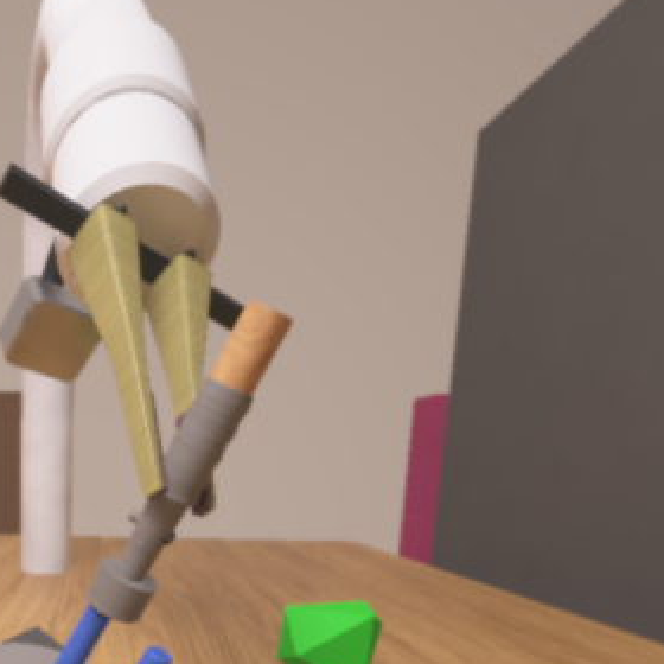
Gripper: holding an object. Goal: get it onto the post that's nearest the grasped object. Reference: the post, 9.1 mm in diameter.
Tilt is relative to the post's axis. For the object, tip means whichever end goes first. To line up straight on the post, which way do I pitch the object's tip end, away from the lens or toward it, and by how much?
Toward the lens, 2°

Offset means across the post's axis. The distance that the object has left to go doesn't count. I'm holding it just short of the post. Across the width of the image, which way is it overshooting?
To the right.

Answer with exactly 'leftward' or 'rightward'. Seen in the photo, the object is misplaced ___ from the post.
rightward

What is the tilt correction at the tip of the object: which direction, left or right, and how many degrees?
Left, 2°

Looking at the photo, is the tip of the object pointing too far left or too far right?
It's pointing too far right.

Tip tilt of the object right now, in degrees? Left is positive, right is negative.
-2°
